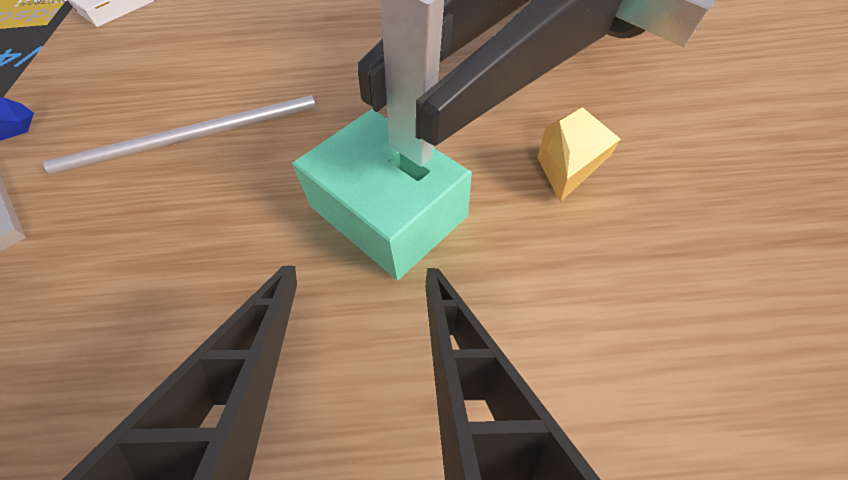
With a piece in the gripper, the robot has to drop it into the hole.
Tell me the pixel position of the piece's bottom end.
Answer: (410, 150)
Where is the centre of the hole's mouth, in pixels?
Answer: (408, 165)
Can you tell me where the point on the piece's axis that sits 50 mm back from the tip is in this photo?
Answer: (411, 14)
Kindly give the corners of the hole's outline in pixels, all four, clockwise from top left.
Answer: (387, 160), (400, 150), (430, 170), (418, 181)
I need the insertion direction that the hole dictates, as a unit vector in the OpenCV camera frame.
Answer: [0.04, 0.55, 0.83]
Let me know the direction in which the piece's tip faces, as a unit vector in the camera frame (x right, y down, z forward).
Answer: [-0.03, 0.49, 0.87]
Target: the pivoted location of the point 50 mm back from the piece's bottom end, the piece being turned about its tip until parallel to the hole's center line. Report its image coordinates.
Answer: (397, 6)
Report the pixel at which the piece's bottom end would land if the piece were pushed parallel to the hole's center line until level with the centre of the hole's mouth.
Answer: (411, 164)
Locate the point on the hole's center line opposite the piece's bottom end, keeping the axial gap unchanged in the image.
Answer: (407, 151)
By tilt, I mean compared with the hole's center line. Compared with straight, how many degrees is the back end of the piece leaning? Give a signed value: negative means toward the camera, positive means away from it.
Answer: -5°
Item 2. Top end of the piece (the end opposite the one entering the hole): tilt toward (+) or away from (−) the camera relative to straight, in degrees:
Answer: 5°
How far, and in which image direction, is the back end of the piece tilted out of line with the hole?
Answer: 4° to the right
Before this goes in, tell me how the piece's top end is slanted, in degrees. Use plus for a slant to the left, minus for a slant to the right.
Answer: -4°
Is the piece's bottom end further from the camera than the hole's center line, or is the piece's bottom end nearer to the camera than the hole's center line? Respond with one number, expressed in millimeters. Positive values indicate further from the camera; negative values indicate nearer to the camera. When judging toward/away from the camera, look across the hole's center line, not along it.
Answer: 0.2
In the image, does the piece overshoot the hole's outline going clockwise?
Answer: No.
